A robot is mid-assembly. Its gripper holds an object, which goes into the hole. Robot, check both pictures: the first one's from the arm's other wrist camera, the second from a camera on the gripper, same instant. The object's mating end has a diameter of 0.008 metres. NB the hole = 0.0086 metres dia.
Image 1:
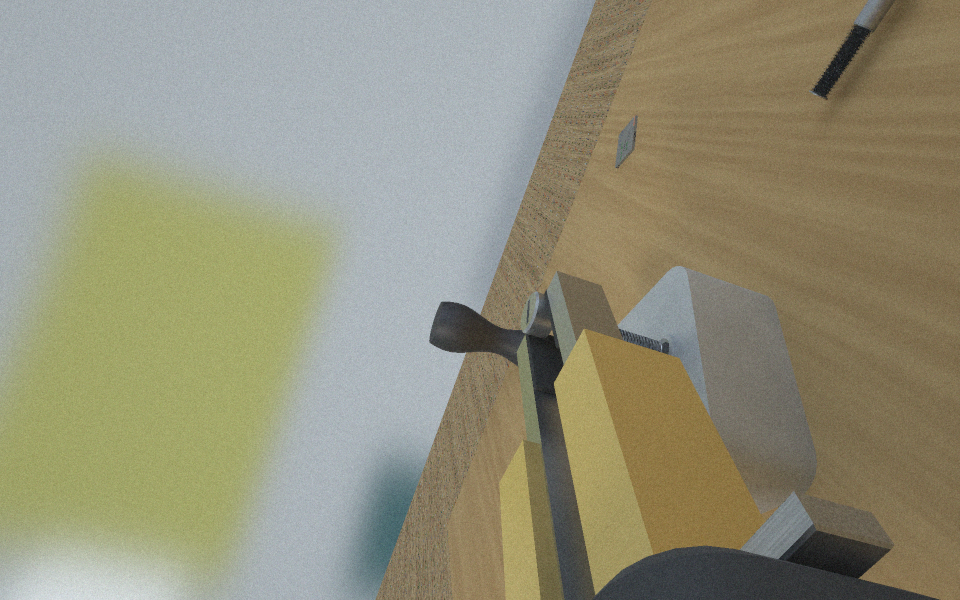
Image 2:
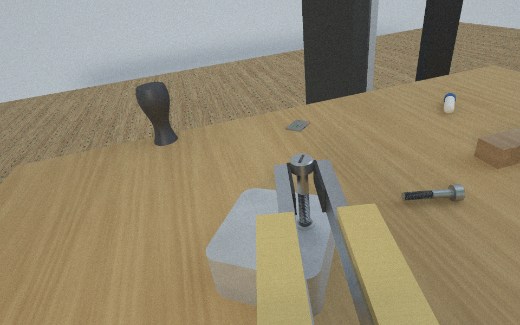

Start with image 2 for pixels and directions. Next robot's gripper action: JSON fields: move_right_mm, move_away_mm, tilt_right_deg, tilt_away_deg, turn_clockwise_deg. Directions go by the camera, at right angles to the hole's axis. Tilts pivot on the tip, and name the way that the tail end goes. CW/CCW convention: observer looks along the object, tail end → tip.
{"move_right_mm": 0.0, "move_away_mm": 0.1, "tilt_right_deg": 0, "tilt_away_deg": 0, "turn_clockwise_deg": 0}
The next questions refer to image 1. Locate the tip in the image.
(656, 351)
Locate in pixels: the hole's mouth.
(660, 352)
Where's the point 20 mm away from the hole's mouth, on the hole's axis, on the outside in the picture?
(612, 337)
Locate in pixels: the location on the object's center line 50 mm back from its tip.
(531, 312)
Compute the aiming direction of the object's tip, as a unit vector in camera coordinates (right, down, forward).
[0.94, 0.29, 0.20]
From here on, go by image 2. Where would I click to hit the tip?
(304, 220)
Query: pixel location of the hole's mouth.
(304, 221)
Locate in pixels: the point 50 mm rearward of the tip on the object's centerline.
(301, 160)
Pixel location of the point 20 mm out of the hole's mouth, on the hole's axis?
(303, 199)
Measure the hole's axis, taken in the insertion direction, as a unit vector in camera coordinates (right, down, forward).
[0.11, 0.85, 0.51]
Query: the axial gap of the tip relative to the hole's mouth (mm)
1.6 mm
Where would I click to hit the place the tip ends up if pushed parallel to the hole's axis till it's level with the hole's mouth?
(304, 221)
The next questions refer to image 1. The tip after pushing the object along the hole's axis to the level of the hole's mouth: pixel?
(660, 352)
